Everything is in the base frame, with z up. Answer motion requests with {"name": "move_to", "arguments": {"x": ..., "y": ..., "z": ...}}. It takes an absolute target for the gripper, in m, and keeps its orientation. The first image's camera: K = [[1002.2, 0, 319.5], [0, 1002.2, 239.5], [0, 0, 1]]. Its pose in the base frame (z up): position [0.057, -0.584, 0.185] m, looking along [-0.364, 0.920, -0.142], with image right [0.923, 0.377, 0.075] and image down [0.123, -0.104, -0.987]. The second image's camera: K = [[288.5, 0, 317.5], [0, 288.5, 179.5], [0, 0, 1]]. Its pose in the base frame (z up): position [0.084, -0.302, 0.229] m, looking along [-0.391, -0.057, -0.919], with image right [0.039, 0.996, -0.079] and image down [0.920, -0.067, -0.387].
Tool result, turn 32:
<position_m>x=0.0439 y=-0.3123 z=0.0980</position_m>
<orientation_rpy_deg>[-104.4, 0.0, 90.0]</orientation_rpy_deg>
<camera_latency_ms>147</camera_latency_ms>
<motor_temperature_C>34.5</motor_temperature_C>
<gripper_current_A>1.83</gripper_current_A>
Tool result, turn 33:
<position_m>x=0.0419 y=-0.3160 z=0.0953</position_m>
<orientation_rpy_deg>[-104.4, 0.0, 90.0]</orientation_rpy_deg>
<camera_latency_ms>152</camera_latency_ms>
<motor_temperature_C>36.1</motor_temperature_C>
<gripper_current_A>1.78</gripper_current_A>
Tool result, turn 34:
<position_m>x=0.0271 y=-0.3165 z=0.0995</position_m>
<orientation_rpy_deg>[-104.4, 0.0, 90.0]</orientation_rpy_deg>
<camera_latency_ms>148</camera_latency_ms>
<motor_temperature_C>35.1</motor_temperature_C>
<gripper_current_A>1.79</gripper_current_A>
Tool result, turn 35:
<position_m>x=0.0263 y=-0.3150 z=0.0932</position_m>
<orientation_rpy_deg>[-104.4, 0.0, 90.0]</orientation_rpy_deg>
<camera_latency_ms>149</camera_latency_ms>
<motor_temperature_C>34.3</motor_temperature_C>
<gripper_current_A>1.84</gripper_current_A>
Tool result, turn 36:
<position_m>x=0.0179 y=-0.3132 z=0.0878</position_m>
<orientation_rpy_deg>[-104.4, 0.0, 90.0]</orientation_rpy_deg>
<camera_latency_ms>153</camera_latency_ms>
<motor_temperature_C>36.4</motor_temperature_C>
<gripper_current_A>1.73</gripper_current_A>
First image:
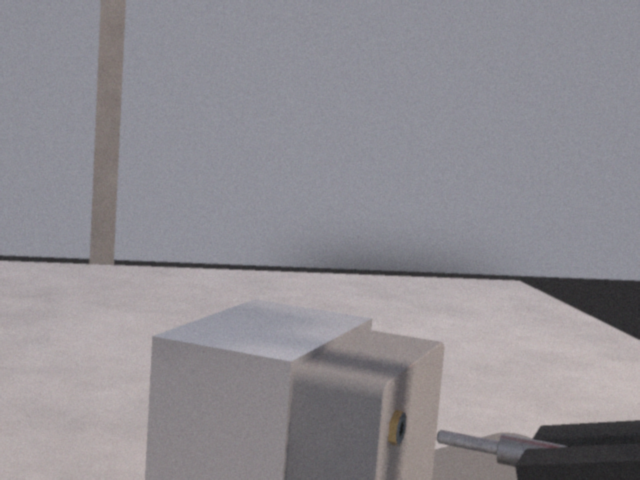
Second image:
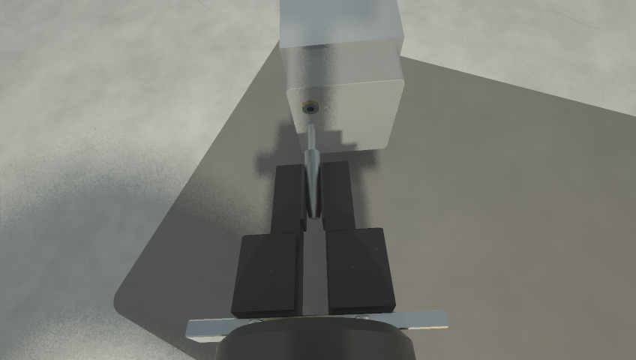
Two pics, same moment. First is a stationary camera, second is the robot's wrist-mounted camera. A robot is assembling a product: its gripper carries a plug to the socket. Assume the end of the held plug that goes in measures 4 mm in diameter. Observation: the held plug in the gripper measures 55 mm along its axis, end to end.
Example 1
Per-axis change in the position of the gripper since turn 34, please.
x=-0.0092 y=0.0033 z=-0.0117
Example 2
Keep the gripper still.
{"name": "move_to", "arguments": {"x": 0.0179, "y": -0.3132, "z": 0.0878}}
